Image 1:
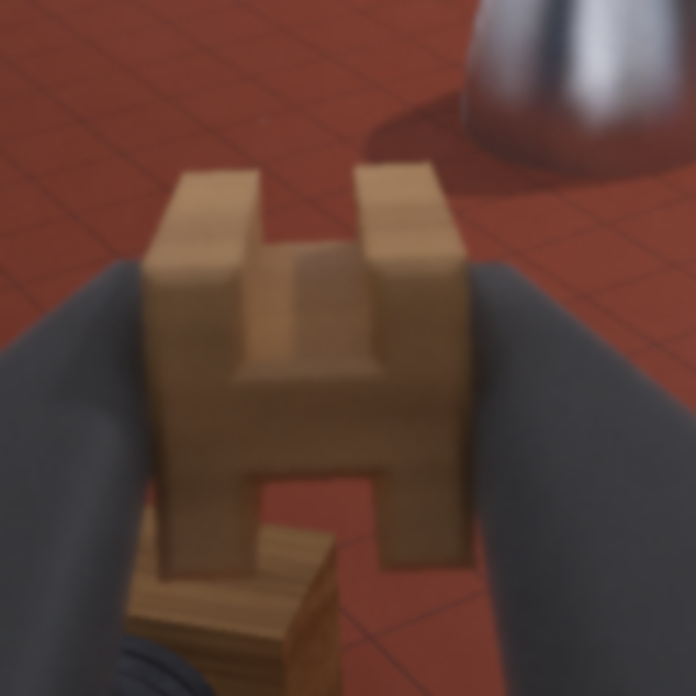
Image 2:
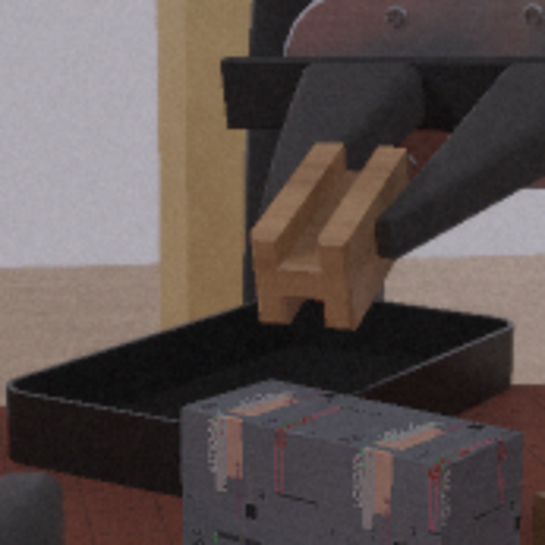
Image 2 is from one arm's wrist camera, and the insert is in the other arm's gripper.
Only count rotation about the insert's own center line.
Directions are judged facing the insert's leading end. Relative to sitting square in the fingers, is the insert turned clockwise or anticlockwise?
clockwise

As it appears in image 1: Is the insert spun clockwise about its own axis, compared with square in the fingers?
no

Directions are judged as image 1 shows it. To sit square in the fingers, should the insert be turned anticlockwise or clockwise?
clockwise
